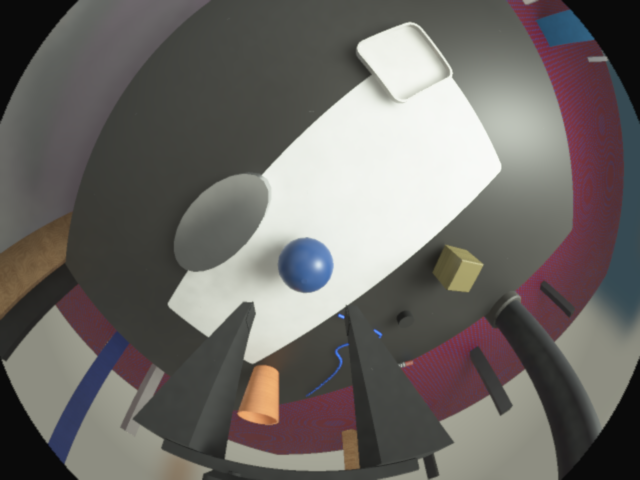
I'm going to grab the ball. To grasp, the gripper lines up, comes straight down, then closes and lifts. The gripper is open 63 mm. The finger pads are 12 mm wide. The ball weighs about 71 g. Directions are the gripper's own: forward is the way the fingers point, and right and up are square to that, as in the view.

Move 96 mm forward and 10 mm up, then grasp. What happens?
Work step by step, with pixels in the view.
Open fingertips: [276, 239] and [335, 241]
Their height above the table: 24 mm
Way in: clear.
The fingers overlap it by 28 mm from their tips.
They meet a corner or a slope.
That's too steep for friction to hold.
Answer: It slips out as the fingers close.
